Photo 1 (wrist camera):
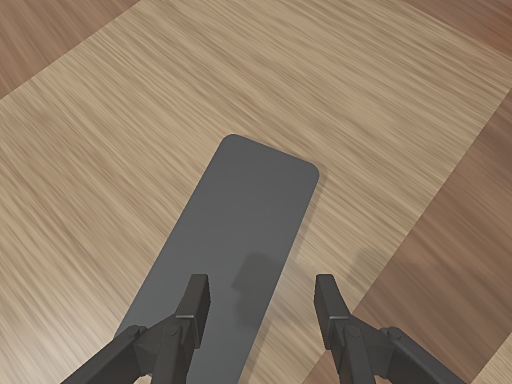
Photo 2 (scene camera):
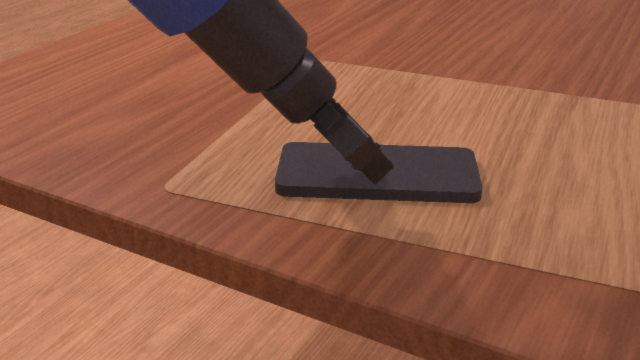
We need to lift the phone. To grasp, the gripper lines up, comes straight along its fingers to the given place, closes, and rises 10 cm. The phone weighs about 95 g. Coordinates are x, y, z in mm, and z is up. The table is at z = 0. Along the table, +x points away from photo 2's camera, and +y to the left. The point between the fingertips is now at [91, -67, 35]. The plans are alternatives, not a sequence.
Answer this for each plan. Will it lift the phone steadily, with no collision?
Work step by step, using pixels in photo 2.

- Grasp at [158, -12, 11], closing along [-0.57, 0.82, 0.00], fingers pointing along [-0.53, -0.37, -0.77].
Open fingertips: [267, 151] and [321, 135]
Their height above the table: 11 mm
Way in: clear.
The fingers overlap it by 3 mm from their tips.
They meet a corner or a slope.
That's too steep for friction to hold.
Answer: No

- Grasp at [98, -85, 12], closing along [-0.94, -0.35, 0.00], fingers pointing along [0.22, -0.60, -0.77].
Open fingertips: [372, 161] and [402, 193]
Their height above the table: 12 mm
Way in: a finger hits the phone at [360, 165].
Answer: No
